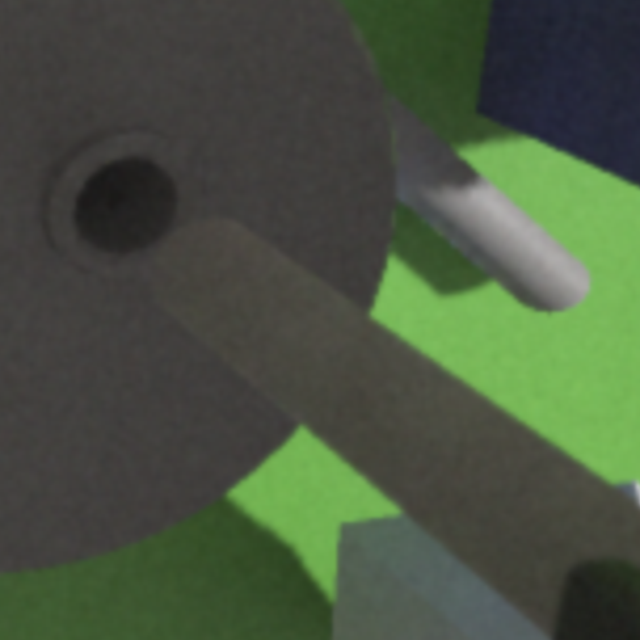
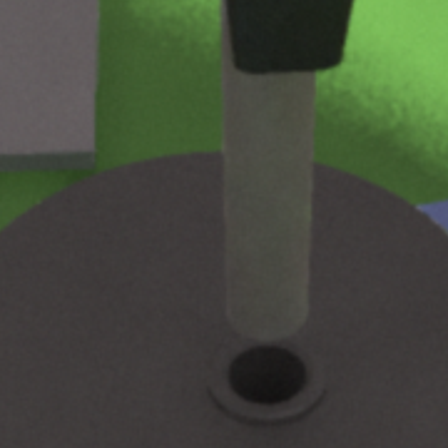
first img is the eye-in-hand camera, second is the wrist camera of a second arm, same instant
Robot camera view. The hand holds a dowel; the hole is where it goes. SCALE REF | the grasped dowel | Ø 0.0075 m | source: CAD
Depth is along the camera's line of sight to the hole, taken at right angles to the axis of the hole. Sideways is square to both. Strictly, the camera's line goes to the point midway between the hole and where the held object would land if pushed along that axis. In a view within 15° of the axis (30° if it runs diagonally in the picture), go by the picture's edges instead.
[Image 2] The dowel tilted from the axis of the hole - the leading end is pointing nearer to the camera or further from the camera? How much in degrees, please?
0°
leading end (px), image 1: (205, 269)
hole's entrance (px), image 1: (131, 210)
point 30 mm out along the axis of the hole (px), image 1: (501, 497)
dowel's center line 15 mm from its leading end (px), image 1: (387, 410)
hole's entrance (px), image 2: (267, 370)
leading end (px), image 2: (266, 311)
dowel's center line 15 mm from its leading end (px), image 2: (267, 185)
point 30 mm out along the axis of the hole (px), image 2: (269, 117)
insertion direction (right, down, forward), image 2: [0.00, 0.55, 0.83]
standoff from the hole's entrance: 8.0 mm
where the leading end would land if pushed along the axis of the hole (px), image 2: (266, 370)
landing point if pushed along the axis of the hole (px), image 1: (131, 211)
